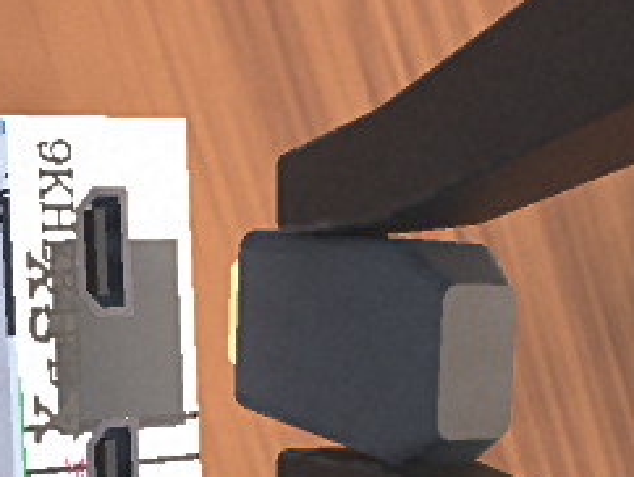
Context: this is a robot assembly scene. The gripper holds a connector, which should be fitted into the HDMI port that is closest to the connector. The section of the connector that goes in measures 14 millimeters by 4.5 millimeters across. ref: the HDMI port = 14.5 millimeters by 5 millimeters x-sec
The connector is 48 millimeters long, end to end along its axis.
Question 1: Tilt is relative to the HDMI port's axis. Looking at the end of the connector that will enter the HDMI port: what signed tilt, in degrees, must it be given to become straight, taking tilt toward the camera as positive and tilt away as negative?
2°
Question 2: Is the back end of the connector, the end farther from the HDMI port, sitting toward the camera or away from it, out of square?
Toward the camera
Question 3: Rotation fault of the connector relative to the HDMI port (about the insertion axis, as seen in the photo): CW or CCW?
CW
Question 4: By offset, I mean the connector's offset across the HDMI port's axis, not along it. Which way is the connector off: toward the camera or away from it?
Away from the camera, 4.0 mm.
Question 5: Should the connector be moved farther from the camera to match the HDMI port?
No
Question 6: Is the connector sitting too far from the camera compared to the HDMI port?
Yes
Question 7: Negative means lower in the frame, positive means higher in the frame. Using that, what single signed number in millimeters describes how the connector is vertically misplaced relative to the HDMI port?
-8.5 mm
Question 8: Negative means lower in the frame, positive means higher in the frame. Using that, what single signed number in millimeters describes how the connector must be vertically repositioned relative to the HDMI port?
+8.5 mm
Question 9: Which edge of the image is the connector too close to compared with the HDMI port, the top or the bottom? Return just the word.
bottom
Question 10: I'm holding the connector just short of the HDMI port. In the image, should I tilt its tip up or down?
Down
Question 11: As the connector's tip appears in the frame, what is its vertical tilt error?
Tip tilted up
